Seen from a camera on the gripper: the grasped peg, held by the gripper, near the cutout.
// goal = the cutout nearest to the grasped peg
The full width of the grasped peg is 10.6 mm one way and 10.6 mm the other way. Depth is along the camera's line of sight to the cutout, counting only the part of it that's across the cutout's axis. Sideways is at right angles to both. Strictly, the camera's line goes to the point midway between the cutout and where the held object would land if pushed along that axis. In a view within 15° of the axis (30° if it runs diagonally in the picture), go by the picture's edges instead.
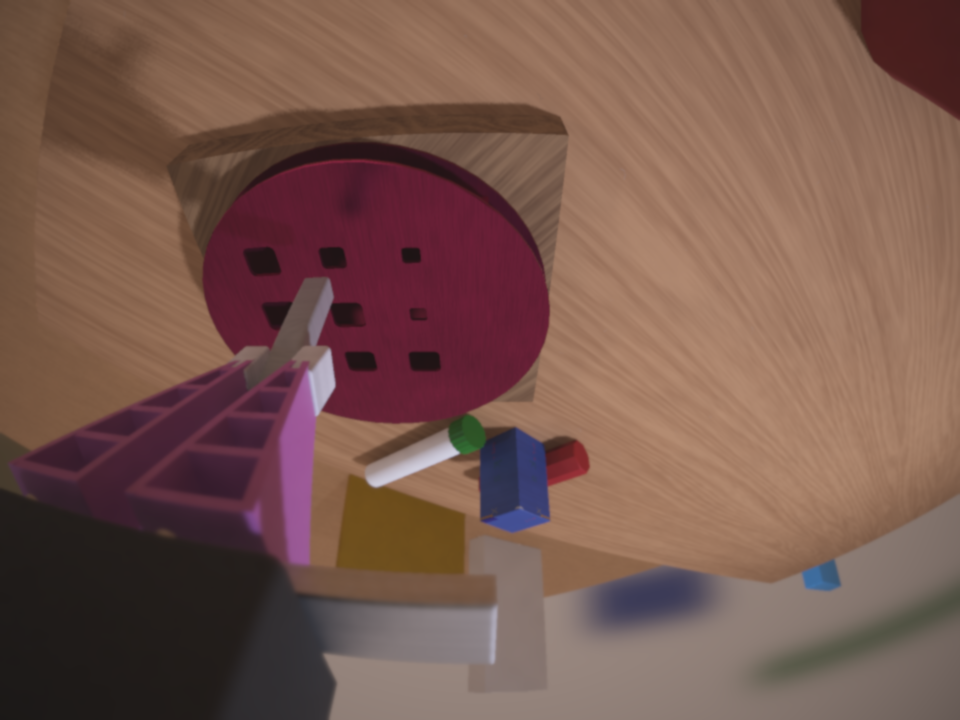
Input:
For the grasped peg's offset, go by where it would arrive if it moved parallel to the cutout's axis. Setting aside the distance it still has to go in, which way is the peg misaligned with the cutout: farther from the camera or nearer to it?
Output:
Nearer
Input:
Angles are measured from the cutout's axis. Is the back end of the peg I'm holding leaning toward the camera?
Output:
Yes.
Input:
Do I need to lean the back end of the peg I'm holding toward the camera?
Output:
No.
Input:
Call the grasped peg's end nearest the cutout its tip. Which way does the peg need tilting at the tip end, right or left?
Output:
Left
